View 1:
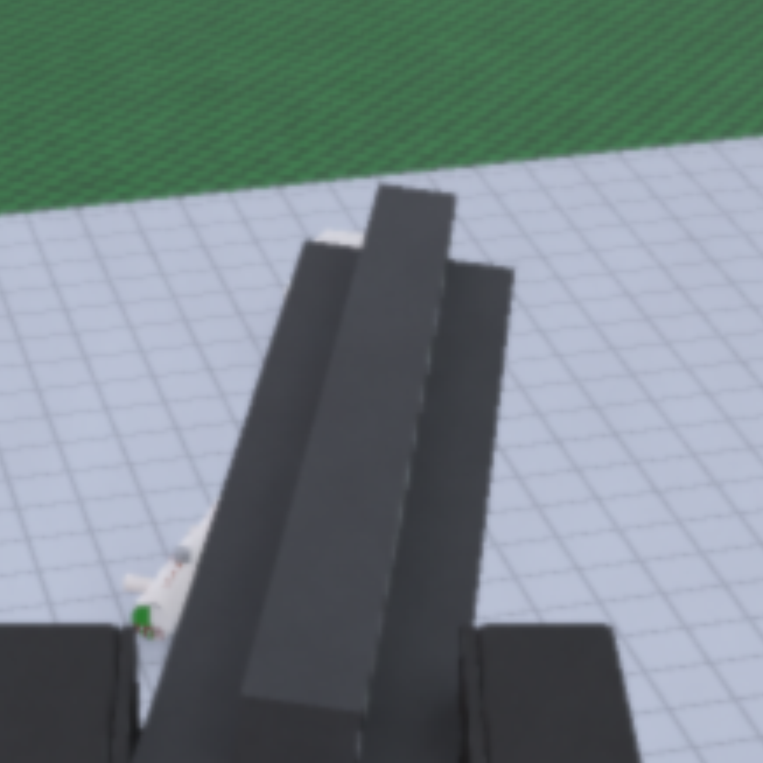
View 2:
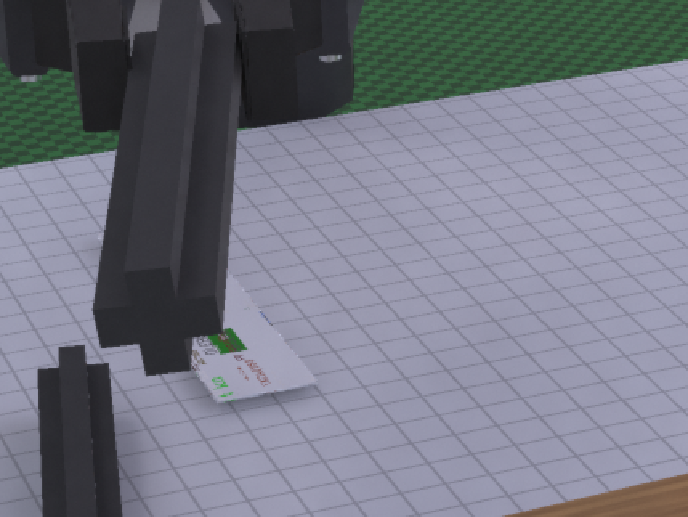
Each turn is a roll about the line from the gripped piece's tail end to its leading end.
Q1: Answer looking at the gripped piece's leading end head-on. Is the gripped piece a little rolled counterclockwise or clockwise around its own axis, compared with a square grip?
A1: counterclockwise

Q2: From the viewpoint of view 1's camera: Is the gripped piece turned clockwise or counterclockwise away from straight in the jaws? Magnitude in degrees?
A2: 6° clockwise

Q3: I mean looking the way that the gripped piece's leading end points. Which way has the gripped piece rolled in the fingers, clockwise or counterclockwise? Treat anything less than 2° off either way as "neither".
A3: clockwise

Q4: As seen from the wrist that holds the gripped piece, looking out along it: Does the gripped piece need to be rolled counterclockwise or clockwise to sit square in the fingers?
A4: counterclockwise

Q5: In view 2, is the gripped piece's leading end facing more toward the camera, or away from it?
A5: toward
